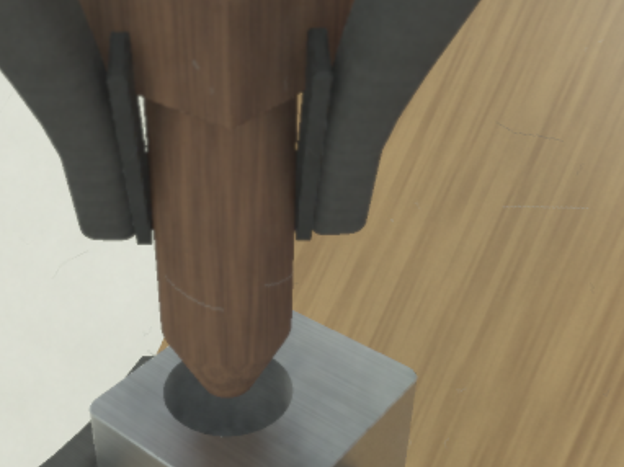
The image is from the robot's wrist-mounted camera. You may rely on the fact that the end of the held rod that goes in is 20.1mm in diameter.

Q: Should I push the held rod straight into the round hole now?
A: Yes. It's lined up and straight, so push it straight in.
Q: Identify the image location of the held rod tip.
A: [227, 380]
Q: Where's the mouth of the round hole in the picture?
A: [228, 388]
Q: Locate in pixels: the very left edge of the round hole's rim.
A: [163, 390]
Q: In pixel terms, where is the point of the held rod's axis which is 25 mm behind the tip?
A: [224, 251]
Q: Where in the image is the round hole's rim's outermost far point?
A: [227, 346]
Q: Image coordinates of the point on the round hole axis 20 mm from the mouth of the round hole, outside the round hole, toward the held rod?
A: [225, 290]
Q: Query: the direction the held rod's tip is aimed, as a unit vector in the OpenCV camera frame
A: [0.00, 0.83, 0.56]
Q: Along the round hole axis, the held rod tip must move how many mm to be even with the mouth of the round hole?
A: 1.9 mm
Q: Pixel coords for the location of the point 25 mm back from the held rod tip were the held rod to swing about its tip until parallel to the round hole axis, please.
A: [224, 251]
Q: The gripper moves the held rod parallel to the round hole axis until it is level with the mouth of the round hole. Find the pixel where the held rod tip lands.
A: [228, 388]
